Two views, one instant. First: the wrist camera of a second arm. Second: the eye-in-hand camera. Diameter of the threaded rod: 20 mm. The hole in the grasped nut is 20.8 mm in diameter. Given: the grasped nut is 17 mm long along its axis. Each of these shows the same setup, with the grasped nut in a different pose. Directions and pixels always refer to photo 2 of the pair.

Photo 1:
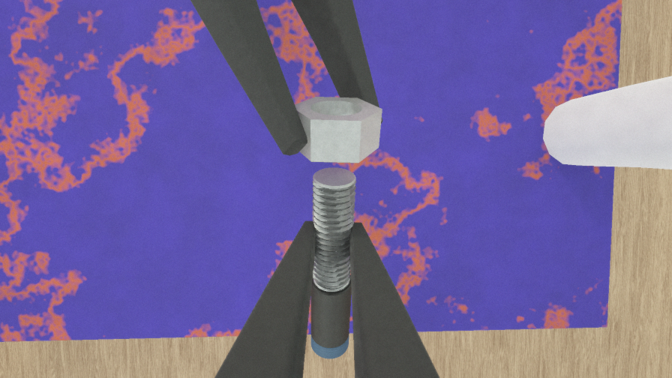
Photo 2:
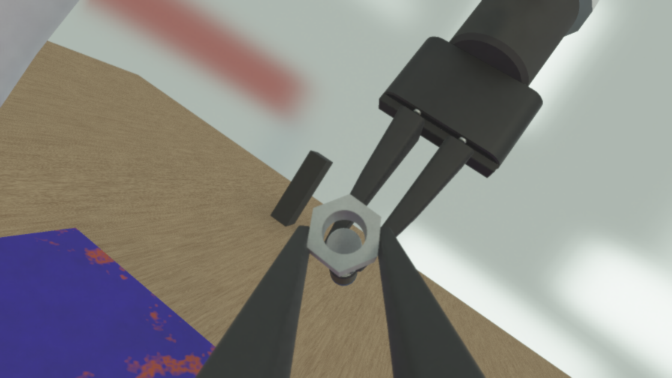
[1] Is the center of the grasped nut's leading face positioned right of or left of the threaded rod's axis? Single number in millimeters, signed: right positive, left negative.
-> 0
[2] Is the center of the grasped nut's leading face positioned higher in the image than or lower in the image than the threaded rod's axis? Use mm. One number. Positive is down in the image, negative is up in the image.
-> 0
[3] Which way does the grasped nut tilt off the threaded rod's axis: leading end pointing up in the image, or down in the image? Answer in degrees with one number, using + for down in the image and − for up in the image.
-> 0
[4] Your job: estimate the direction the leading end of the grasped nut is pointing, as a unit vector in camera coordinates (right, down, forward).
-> [0.02, 0.35, 0.94]

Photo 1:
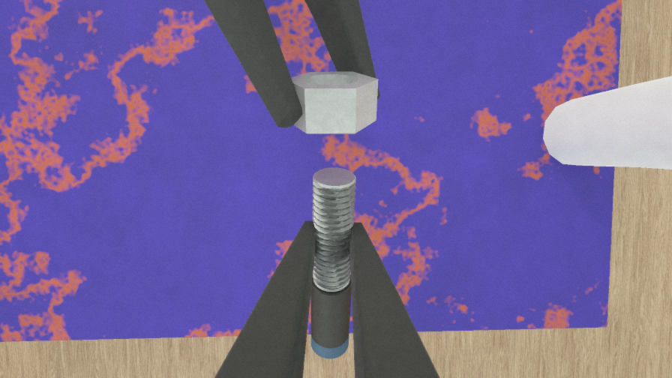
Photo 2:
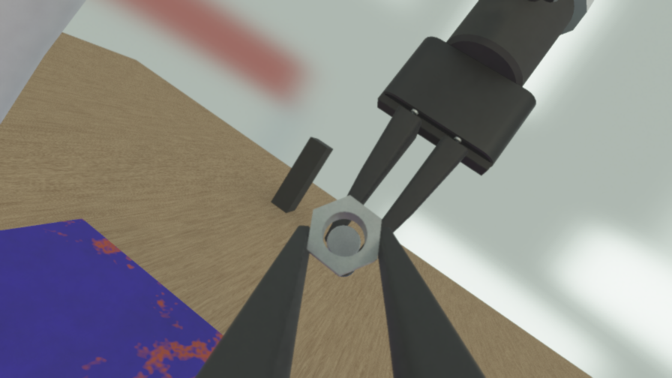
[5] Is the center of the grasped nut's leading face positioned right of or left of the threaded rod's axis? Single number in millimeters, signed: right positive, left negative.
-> 0
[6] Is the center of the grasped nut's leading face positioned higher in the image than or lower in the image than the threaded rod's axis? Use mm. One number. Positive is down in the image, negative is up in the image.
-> +3
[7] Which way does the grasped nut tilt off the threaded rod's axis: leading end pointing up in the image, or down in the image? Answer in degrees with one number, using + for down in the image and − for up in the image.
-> -2
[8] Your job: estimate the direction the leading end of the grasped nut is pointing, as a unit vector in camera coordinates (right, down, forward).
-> [0.00, 0.28, 0.96]

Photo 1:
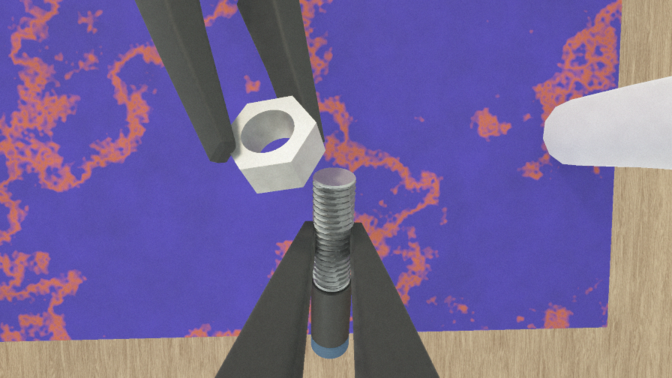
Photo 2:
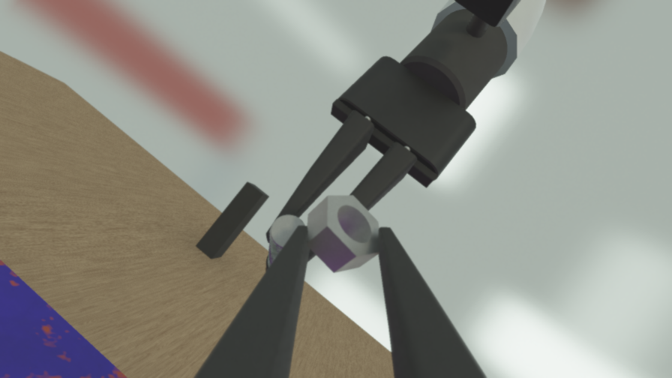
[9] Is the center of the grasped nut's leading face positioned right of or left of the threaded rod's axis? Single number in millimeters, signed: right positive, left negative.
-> +23
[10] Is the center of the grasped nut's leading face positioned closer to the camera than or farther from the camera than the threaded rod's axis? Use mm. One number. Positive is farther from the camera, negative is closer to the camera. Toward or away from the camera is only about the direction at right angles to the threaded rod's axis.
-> -1
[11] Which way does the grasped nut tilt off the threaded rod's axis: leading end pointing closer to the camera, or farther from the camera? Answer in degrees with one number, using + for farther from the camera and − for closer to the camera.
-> -24
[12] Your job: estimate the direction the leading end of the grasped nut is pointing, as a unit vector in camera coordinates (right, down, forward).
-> [-0.61, 0.57, 0.56]

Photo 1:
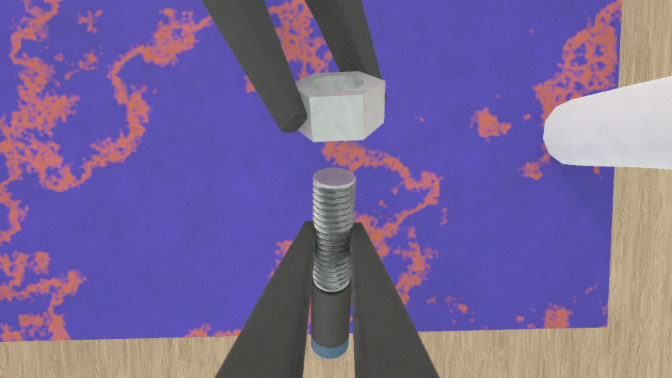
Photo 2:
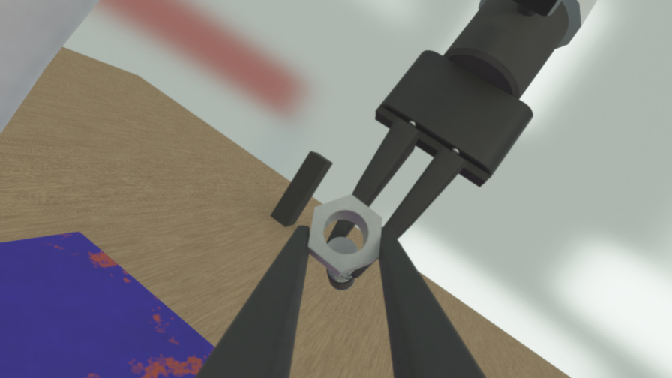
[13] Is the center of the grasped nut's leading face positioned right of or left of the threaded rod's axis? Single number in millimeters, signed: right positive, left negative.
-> +1
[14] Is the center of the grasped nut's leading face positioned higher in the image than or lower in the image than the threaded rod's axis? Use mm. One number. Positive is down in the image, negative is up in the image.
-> -3
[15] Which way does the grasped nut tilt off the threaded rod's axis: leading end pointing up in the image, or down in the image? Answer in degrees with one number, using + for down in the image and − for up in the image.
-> 0
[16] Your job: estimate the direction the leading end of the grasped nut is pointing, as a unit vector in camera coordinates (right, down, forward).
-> [-0.07, 0.35, 0.94]

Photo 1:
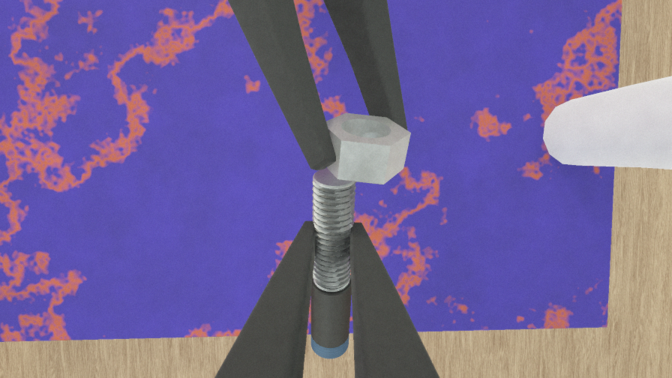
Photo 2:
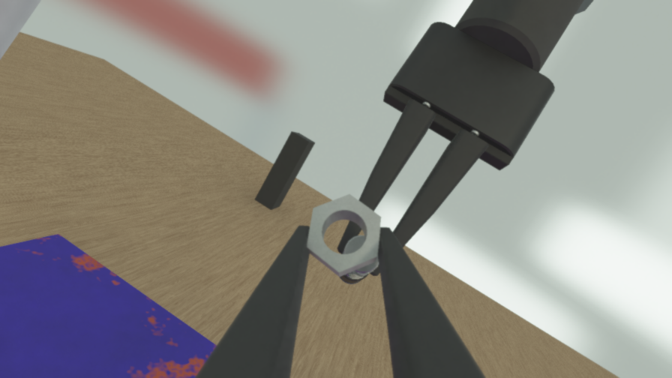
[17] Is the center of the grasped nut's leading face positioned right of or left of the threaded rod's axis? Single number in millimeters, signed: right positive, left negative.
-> -10
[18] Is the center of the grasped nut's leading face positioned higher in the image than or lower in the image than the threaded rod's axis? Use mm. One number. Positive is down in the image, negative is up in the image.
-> -6
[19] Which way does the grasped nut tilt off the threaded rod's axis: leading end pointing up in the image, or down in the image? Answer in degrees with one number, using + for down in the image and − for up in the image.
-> +3
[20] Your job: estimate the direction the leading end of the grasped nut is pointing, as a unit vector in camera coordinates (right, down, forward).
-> [0.02, 0.35, 0.94]

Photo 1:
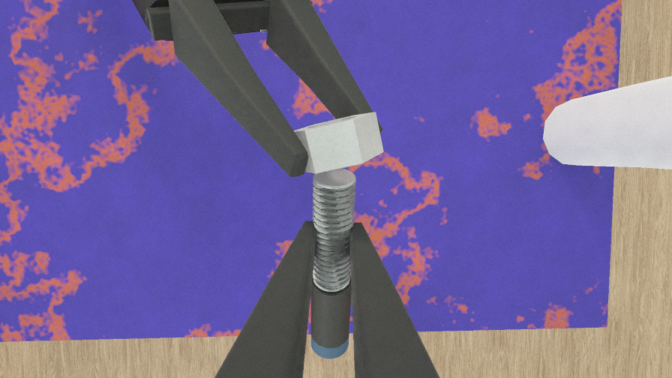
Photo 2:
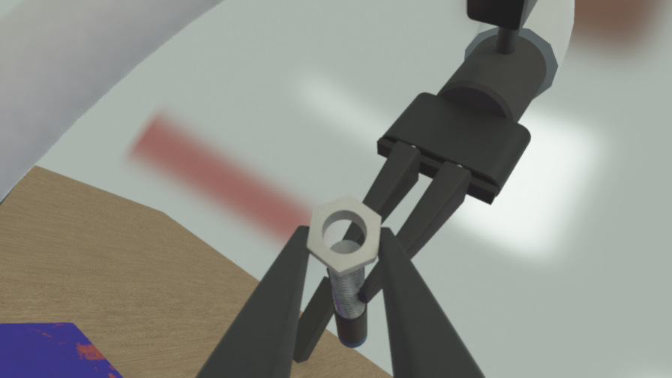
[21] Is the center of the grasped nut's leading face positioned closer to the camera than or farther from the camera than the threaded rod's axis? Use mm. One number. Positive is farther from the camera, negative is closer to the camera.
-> +4
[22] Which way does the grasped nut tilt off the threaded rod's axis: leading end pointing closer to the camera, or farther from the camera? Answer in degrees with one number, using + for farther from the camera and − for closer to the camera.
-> +21
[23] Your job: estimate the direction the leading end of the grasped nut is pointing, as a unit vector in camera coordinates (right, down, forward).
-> [0.02, 0.35, 0.94]
